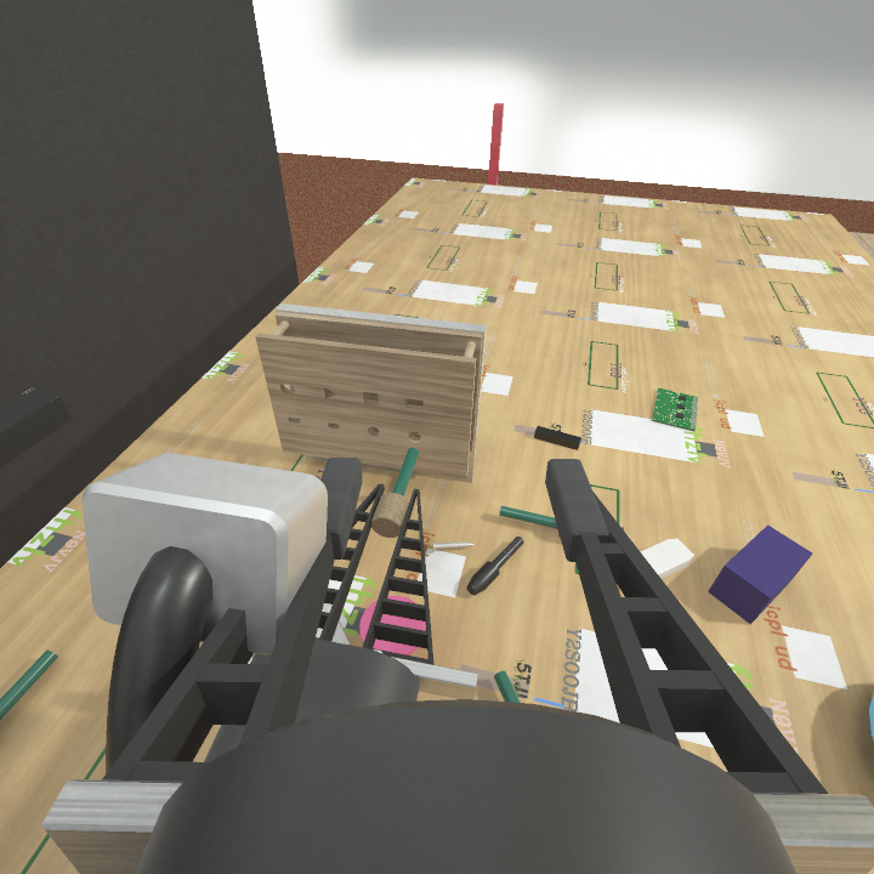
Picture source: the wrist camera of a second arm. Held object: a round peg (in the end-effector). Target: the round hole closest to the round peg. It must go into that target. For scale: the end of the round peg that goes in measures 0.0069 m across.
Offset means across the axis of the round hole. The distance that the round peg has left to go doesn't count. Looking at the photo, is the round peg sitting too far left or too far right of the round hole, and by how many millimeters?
Too far right, 2.1 mm
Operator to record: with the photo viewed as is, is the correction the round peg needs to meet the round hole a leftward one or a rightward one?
Leftward
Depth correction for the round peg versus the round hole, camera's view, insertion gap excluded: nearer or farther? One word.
farther
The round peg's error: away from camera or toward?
Toward the camera.
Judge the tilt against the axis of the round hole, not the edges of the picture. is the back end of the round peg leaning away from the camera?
yes
